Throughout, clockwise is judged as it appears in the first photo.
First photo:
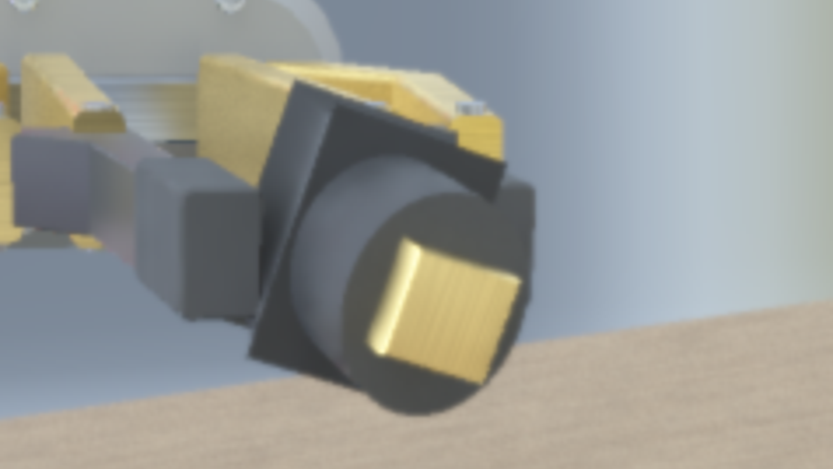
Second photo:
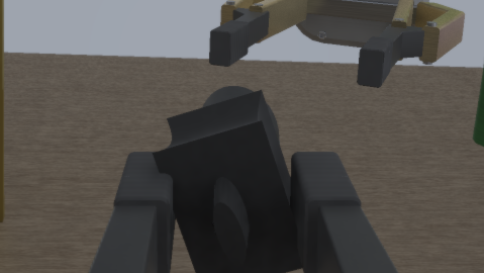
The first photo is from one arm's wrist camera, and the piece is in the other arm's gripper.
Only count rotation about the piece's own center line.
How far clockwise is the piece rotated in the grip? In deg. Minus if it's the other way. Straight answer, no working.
18
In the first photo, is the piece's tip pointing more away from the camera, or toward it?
Toward
